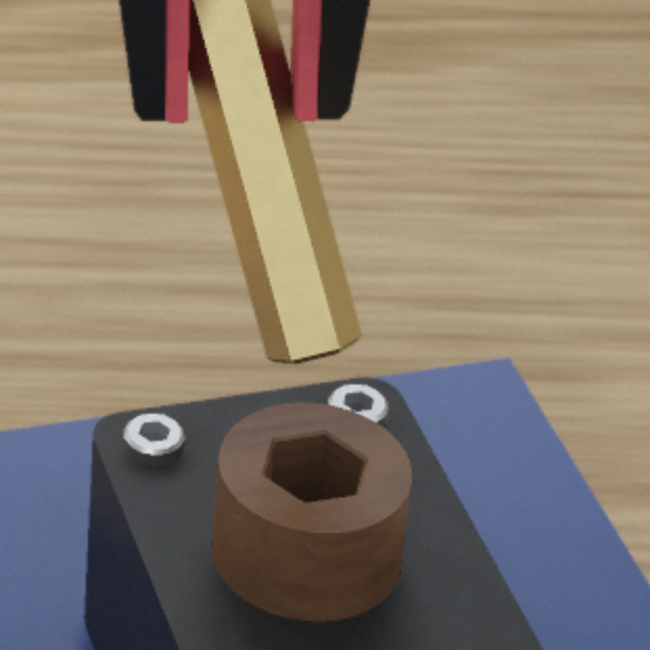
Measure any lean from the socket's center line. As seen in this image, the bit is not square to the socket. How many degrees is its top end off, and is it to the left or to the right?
20.7 degrees, to the left
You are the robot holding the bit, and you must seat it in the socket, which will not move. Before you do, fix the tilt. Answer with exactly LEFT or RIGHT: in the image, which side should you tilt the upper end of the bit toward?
RIGHT
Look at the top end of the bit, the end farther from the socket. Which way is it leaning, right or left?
Left
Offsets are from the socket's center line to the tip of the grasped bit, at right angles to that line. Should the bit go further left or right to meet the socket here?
right
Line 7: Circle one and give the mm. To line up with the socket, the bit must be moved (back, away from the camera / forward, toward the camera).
Forward, toward the camera, 4 mm
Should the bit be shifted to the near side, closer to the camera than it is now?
Yes
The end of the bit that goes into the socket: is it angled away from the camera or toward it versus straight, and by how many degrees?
Toward the camera, 28.0°
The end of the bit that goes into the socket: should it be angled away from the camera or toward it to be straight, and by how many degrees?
Away from the camera, 28.0°
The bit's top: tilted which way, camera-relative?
Away from the camera.
